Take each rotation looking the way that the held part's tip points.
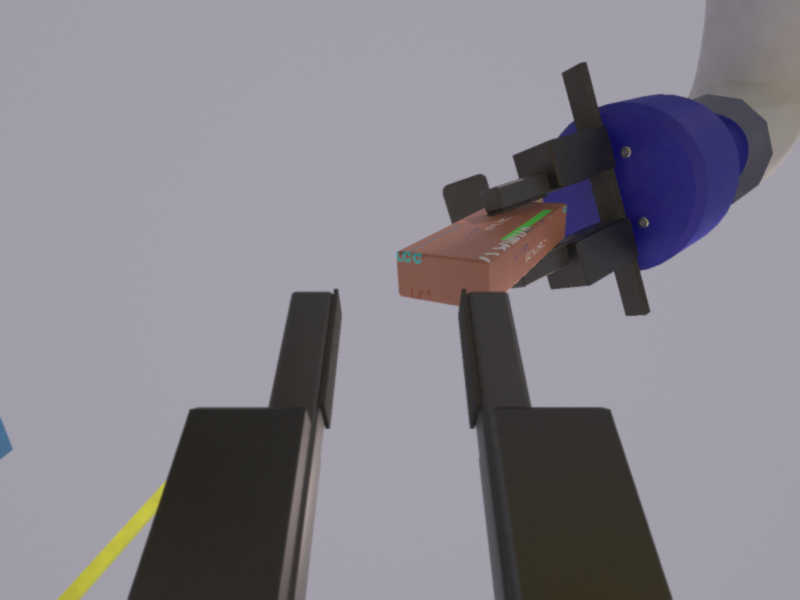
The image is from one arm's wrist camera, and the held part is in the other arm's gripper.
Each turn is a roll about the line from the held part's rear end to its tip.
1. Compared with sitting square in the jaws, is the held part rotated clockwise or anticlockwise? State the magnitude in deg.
anticlockwise, 19.6°
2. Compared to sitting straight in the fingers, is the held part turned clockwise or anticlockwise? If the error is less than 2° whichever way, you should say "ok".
anticlockwise
